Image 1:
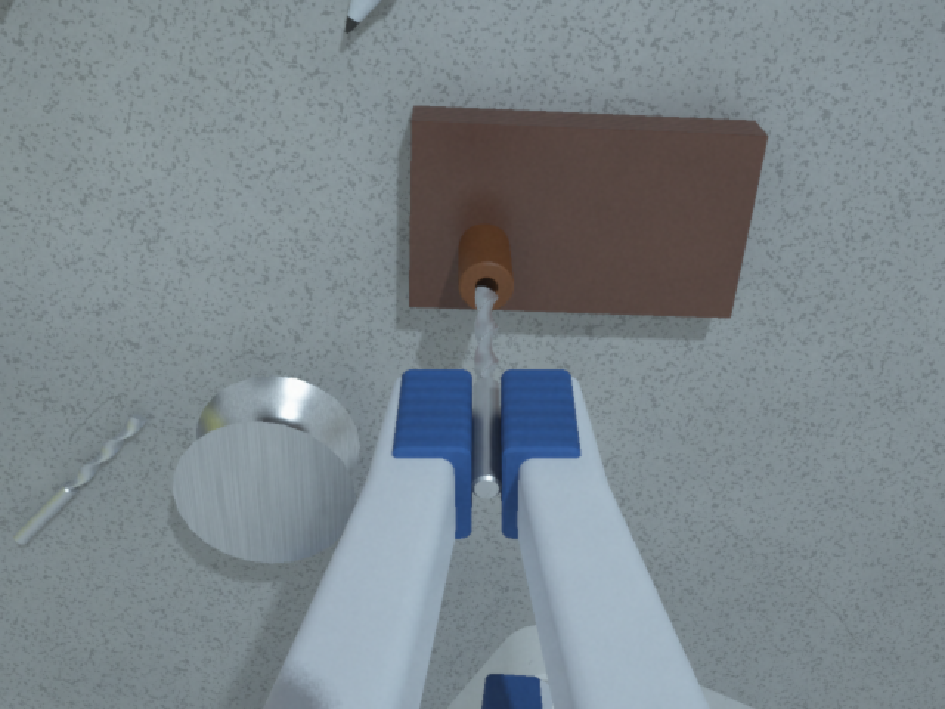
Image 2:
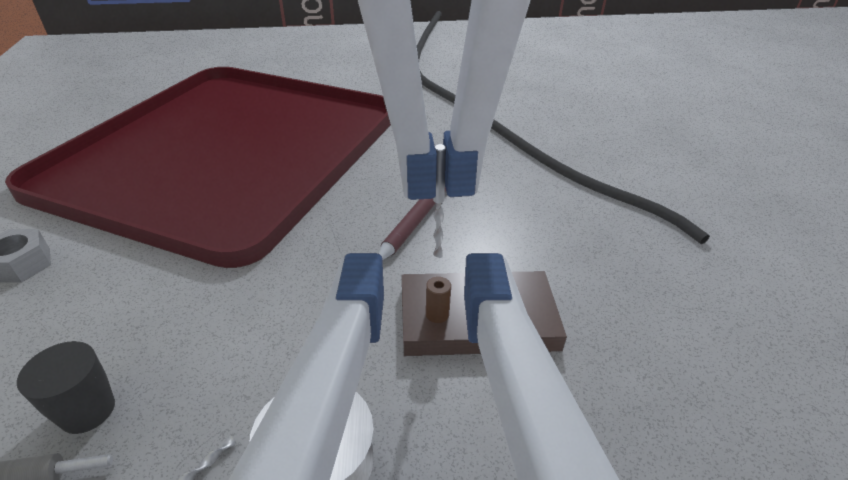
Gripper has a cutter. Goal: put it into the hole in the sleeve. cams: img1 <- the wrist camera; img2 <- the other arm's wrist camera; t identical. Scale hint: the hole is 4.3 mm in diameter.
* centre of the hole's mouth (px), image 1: (486, 288)
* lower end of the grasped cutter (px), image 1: (486, 292)
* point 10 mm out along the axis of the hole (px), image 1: (487, 313)
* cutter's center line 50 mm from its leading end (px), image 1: (486, 475)
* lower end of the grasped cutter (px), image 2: (437, 255)
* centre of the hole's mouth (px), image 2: (438, 284)
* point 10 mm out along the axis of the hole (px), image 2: (439, 267)
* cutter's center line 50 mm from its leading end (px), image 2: (439, 154)
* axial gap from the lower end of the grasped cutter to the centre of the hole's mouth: 11.8 mm
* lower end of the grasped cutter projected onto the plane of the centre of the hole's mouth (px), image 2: (436, 276)
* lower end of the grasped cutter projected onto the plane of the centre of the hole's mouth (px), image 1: (485, 263)

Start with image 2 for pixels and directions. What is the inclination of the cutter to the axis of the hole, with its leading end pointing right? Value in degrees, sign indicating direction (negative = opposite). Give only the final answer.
1

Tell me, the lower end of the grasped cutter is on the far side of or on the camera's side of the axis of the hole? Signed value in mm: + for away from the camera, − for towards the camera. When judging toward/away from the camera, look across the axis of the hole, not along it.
5.1

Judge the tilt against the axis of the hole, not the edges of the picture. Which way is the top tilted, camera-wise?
Toward the camera.

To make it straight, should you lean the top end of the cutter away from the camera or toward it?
away
